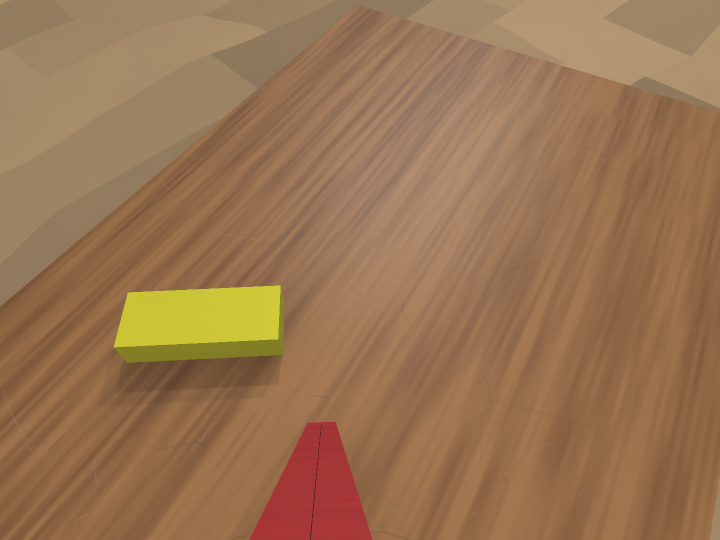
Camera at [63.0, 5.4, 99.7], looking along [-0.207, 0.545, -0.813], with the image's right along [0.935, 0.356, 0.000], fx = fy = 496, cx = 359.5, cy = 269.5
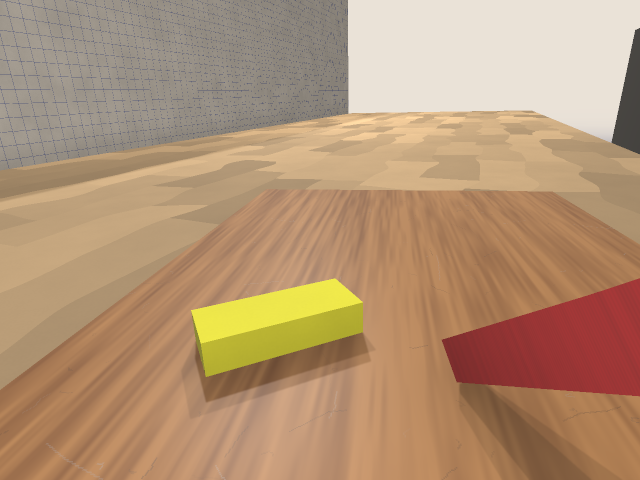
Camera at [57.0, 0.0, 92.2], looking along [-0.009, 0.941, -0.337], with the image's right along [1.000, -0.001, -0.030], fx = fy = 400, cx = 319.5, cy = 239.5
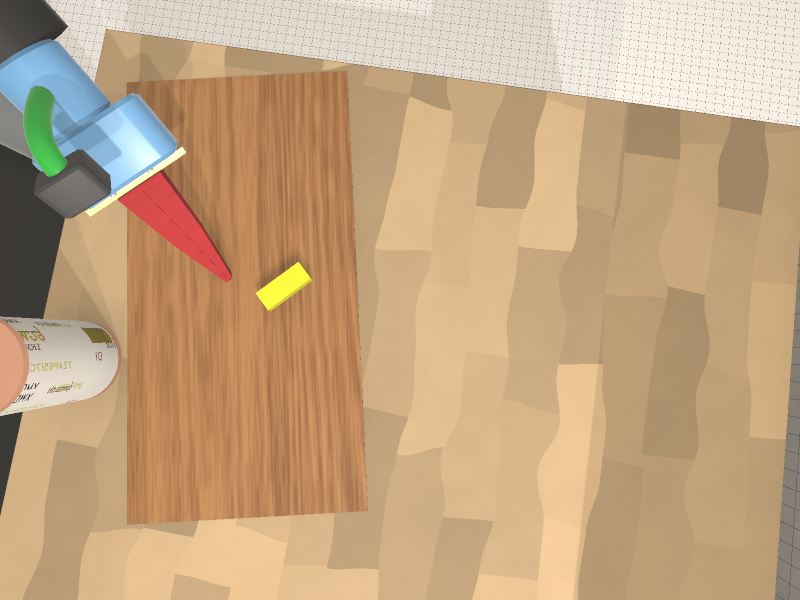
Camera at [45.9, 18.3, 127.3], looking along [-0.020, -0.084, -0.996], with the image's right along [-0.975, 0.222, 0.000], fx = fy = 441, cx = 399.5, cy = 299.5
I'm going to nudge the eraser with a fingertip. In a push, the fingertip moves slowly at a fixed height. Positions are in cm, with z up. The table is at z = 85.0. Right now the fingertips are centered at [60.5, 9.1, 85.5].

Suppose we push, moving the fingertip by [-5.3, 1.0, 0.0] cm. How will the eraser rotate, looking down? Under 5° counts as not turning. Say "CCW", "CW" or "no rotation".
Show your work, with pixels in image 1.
The push goes from [322, 436] to [183, 345].
In image 1, it goes mostly left.
The center of mass is at [205, 323].
The push's line passes below the center of mass.
Pushing left, below the center of mass, turns it clockwise.
Answer: CW
